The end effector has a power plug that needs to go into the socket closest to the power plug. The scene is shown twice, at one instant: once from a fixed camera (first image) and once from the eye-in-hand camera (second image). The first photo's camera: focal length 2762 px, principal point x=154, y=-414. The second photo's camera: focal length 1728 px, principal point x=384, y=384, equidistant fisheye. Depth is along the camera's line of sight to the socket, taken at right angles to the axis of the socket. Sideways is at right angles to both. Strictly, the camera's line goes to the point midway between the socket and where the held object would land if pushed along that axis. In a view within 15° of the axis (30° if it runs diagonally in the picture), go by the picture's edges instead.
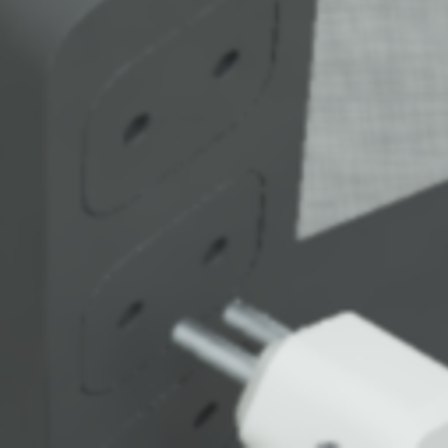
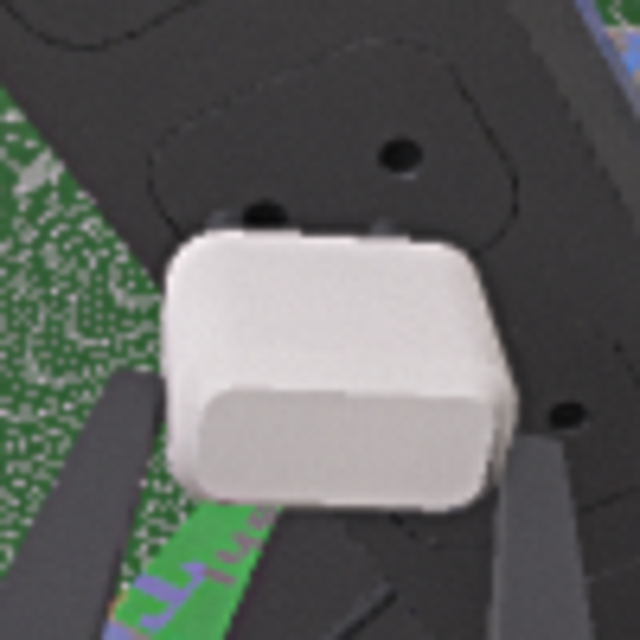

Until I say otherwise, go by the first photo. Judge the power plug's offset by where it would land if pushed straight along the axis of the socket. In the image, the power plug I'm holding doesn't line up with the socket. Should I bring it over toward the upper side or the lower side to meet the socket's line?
upper
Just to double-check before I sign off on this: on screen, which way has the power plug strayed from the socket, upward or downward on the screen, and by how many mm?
Downward, 1.1 mm
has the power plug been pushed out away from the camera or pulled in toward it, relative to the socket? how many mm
pulled in toward the camera, 2.2 mm
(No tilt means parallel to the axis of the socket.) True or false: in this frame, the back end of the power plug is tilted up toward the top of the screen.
True
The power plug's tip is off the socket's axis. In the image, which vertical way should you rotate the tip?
Up
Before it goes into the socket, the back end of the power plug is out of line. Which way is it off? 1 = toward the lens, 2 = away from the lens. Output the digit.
2
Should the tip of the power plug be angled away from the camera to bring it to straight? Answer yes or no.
yes
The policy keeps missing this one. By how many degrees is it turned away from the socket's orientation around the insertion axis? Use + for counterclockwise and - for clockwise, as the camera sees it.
-38°
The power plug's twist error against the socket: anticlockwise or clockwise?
The twist error is clockwise.
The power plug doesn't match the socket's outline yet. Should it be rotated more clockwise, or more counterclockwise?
It should be rotated more counterclockwise.
